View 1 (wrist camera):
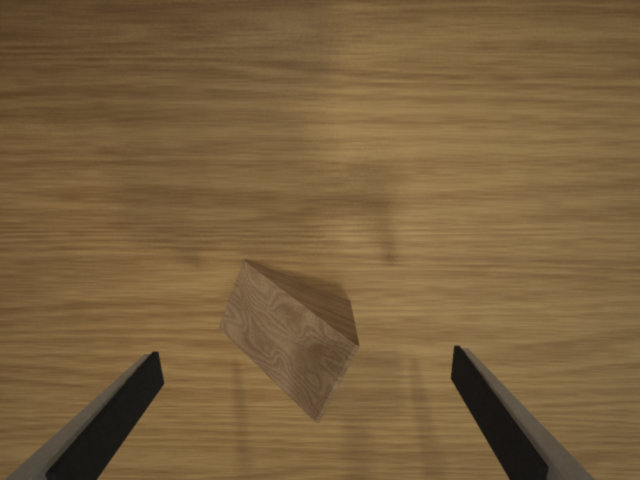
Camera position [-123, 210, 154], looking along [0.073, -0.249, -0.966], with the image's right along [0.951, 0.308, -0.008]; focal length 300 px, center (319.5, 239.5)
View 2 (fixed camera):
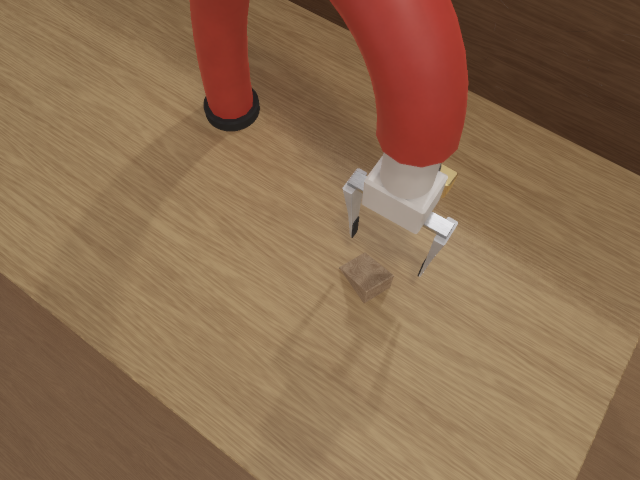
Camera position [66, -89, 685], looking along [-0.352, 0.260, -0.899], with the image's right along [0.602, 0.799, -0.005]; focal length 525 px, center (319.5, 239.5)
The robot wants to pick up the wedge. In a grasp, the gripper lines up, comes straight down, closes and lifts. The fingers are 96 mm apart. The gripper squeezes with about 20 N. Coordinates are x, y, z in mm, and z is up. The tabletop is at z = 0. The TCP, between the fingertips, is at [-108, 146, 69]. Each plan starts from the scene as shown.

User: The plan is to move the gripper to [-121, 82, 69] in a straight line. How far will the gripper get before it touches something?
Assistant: All the way

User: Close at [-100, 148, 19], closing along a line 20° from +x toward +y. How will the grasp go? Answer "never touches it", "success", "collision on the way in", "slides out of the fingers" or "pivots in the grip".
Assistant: slides out of the fingers

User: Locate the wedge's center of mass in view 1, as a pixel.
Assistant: [297, 333]
